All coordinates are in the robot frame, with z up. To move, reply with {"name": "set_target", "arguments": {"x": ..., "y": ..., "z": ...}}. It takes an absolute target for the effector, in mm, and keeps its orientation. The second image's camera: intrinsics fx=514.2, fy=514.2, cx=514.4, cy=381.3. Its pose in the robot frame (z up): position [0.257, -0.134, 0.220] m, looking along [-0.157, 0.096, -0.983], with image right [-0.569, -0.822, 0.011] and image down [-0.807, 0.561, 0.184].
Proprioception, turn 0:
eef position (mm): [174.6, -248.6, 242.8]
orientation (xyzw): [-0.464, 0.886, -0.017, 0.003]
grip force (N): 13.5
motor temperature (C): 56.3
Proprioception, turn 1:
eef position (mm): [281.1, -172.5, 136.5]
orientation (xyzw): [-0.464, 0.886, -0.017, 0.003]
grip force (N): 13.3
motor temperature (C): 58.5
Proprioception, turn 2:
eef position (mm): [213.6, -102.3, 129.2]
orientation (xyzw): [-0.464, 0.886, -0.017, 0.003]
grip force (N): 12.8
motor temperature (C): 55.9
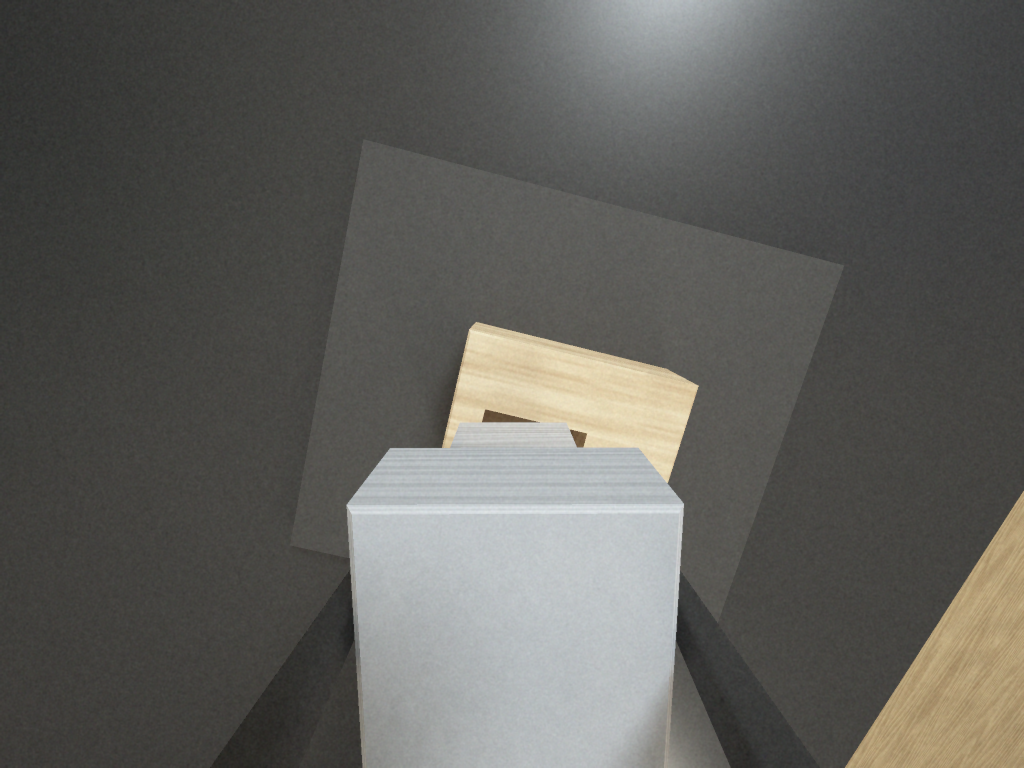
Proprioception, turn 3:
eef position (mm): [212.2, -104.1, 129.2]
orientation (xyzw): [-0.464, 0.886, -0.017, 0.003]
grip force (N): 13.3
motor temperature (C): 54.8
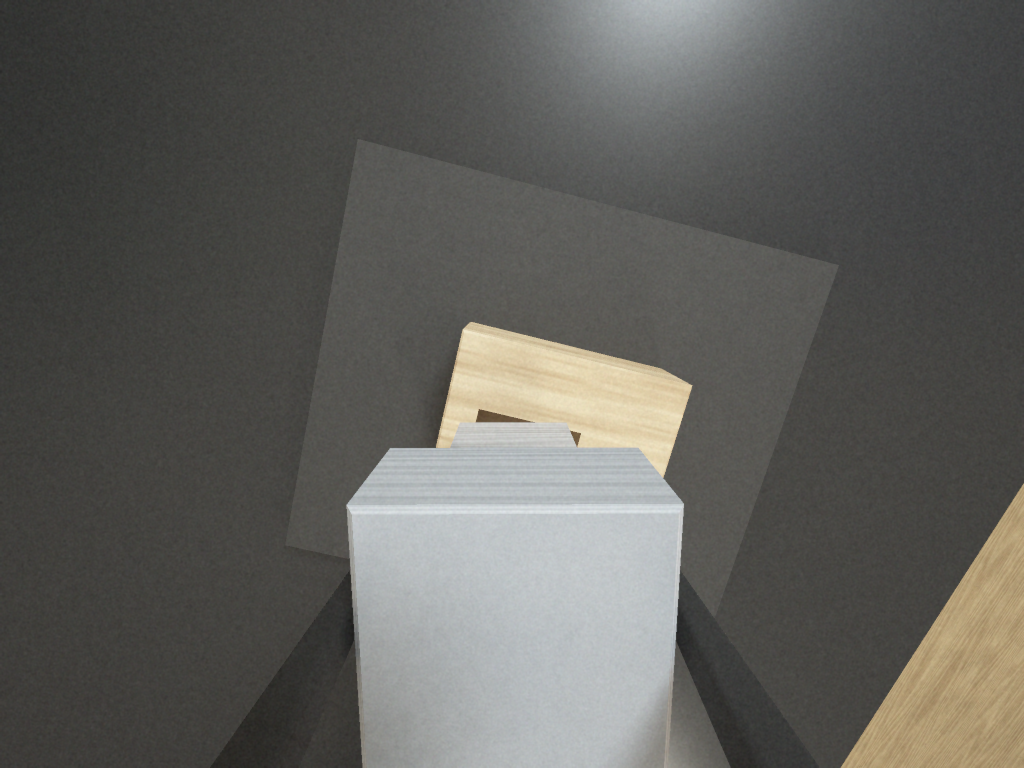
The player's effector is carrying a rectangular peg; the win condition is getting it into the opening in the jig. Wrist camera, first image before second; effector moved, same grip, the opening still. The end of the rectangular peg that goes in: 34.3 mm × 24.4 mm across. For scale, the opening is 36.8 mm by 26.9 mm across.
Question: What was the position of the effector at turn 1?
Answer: [281.1, -172.5, 136.5]
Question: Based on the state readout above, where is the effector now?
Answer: [212.2, -104.1, 129.2]
